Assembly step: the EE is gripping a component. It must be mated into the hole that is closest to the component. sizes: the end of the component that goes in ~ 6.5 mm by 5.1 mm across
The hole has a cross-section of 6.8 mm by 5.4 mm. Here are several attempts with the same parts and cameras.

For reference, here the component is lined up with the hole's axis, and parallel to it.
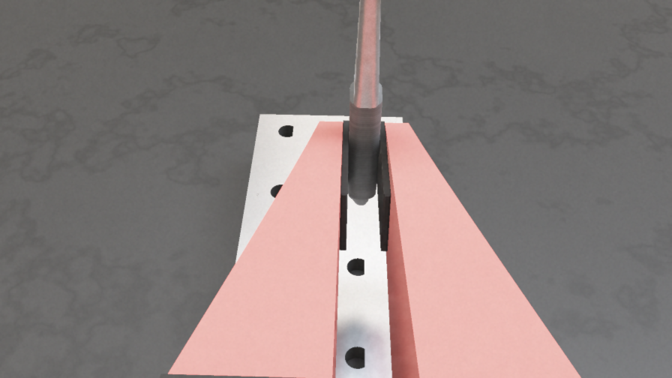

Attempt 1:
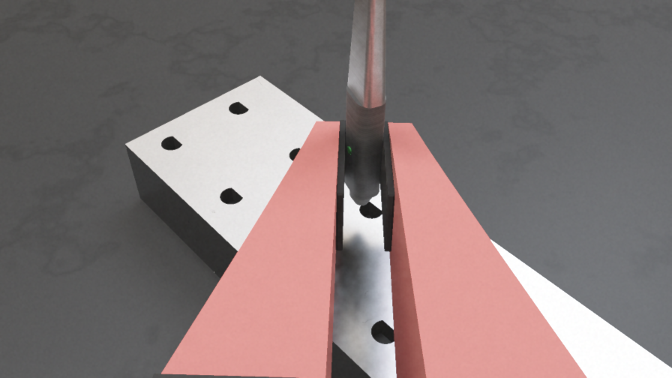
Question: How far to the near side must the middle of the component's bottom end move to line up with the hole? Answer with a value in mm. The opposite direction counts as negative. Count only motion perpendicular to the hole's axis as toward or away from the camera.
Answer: -4
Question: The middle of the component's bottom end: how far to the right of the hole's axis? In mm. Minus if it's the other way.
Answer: -3
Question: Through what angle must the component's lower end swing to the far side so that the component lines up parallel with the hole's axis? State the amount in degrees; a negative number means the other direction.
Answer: 0.0
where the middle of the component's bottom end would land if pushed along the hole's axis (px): (360, 219)

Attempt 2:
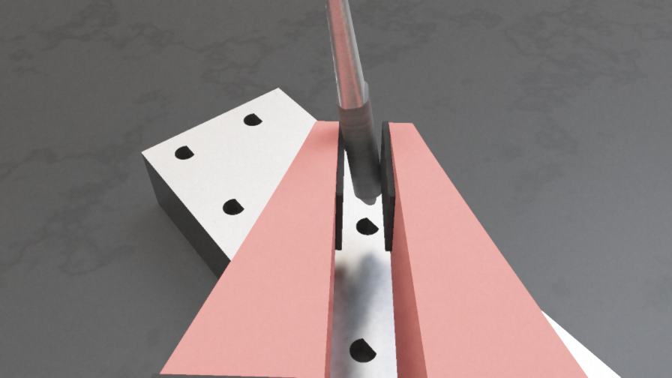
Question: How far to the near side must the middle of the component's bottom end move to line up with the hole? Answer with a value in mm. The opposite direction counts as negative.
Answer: -1
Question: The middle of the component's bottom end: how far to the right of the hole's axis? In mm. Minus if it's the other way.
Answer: 1
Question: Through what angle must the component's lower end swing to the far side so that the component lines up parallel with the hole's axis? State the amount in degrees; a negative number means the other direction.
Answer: 0.2
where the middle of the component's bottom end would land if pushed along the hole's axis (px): (371, 229)

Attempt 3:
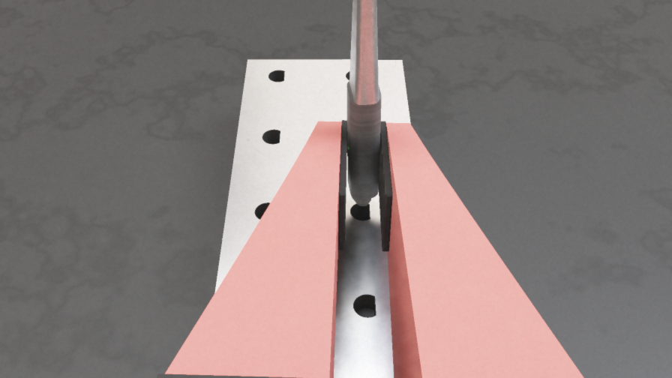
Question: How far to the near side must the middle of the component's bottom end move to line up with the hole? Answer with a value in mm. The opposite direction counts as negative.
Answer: 1
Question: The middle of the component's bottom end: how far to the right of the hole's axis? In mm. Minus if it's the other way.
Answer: 0
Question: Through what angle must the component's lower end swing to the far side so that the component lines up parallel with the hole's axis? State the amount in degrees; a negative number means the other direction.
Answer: 1.8
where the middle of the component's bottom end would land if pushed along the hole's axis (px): (362, 207)

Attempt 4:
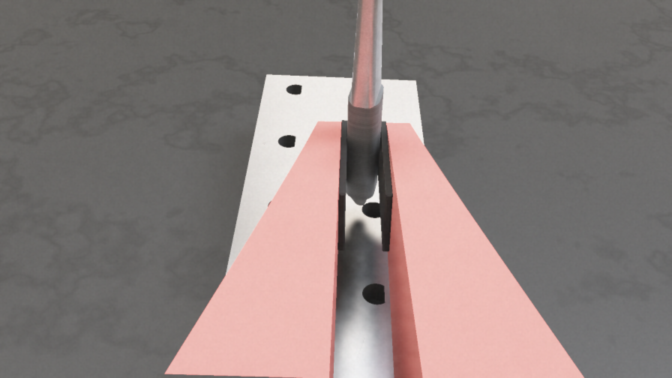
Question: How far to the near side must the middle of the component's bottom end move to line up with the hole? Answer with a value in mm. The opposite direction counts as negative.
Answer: -1
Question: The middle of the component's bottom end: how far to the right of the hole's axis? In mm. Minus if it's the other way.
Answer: -4
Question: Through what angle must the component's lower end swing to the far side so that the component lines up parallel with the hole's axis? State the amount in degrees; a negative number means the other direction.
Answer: -6.2
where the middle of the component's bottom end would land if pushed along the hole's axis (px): (360, 211)

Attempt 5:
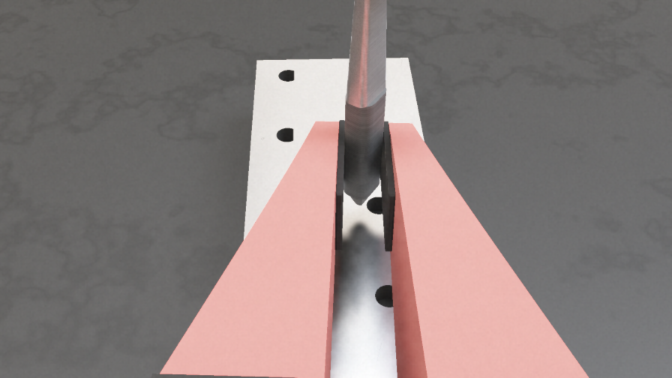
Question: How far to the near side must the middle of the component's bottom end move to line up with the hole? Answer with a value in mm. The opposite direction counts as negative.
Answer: -4
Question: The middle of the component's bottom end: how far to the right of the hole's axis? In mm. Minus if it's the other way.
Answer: -5
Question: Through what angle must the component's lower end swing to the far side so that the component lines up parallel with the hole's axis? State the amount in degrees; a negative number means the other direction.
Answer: 0.0
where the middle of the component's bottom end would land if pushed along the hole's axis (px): (360, 213)
